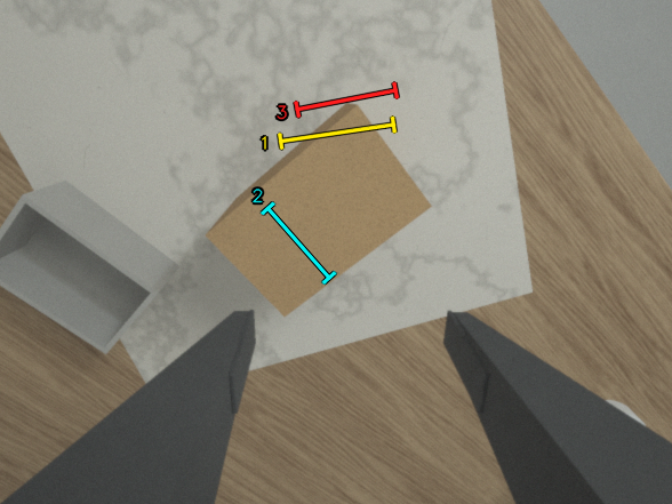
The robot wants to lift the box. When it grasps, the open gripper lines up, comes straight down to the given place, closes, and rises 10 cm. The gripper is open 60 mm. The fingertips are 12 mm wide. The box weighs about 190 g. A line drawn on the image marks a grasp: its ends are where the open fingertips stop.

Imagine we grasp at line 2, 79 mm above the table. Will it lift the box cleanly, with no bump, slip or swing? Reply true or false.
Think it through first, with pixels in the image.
Open fingertips: (267, 208) and (329, 277)
Way in: a finger hits the box at (256, 222).
Answer: false
